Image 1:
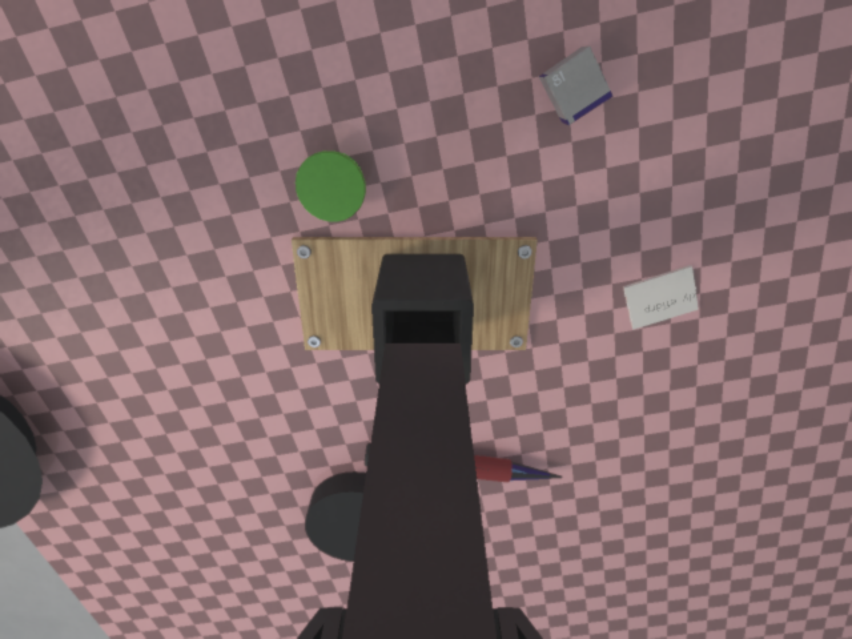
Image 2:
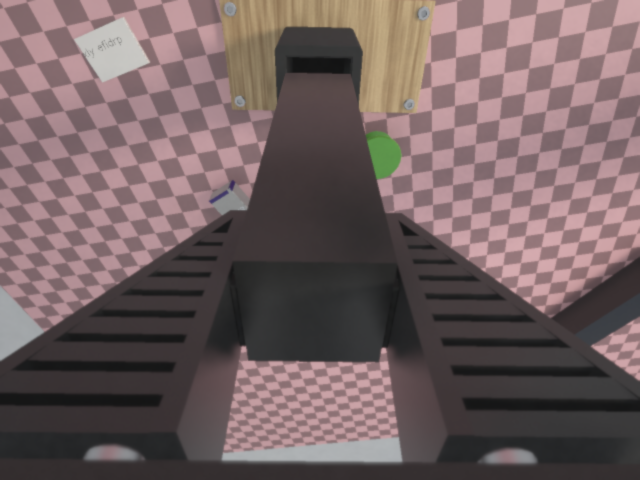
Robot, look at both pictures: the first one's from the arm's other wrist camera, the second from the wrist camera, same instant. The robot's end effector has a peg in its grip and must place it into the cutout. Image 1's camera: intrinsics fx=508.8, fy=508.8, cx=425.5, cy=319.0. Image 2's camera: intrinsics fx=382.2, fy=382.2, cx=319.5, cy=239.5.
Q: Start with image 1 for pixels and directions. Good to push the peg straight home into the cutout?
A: Yes. It's lined up and straight, so slide it straight in.
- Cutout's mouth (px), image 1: (422, 344)
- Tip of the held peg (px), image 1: (422, 375)
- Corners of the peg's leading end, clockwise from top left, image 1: (384, 343), (460, 343), (458, 404), (387, 404)
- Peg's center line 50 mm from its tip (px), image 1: (421, 479)
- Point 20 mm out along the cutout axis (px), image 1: (422, 372)
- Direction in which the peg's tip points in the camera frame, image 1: [0.00, -0.45, 0.89]
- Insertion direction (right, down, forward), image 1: [0.00, -0.46, 0.89]
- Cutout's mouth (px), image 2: (318, 91)
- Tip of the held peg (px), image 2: (317, 106)
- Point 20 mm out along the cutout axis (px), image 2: (318, 105)
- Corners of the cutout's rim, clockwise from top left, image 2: (286, 57), (351, 58), (347, 122), (288, 121)
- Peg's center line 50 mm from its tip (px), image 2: (316, 158)
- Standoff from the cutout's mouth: 21 mm
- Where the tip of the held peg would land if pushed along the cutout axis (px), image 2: (317, 91)
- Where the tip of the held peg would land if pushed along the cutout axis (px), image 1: (423, 344)
